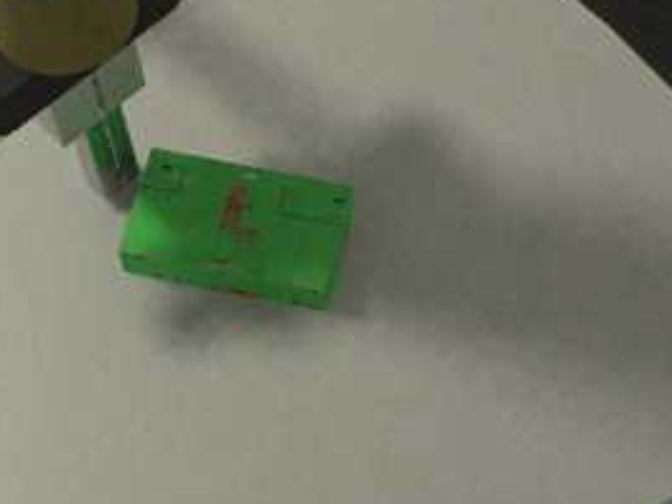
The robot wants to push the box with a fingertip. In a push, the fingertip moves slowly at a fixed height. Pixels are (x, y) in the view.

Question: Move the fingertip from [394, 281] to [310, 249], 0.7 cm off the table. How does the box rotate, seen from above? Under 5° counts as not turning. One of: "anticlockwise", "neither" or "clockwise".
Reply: neither
